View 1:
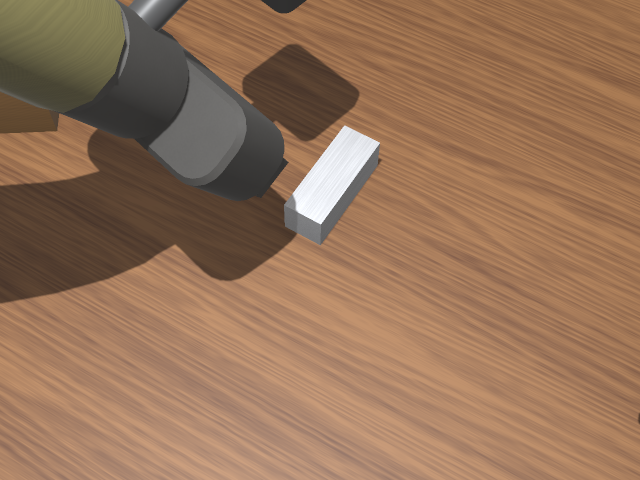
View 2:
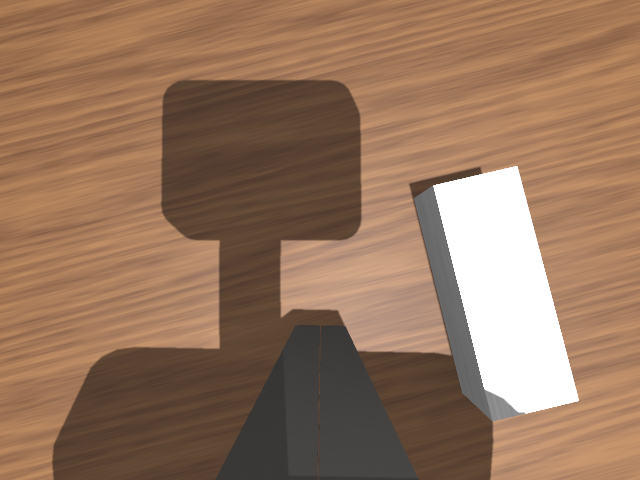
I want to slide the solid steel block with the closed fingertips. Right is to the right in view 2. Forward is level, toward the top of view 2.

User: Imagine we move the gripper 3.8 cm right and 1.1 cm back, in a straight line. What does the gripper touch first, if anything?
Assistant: The solid steel block

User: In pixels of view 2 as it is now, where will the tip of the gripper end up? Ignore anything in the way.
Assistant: [468, 375]

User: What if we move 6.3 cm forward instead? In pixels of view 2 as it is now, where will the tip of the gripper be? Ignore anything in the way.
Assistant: [320, 90]

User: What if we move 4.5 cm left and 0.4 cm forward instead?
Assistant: [146, 313]

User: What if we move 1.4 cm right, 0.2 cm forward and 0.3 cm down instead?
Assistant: [374, 321]

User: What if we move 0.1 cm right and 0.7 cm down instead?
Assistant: [323, 325]

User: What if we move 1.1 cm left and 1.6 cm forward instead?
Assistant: [279, 269]
